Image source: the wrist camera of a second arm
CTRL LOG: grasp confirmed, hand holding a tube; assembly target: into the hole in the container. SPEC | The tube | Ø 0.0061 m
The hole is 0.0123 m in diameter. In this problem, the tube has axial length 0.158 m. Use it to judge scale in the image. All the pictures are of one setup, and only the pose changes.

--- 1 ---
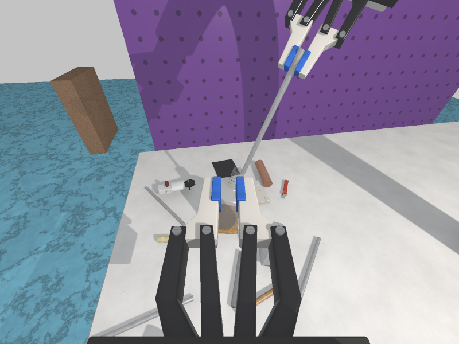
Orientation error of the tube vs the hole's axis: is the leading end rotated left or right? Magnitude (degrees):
left, 2.6°

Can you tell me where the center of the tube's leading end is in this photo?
(242, 173)

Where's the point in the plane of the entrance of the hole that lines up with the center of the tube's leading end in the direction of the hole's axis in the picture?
(242, 174)

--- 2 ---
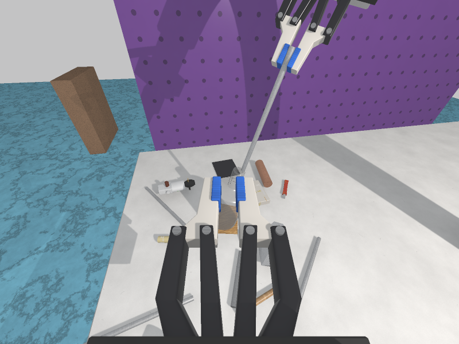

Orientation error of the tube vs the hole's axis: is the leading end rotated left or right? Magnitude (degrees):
0.0°

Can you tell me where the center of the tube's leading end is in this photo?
(242, 170)

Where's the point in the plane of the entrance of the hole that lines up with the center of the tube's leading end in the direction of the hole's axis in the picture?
(242, 170)
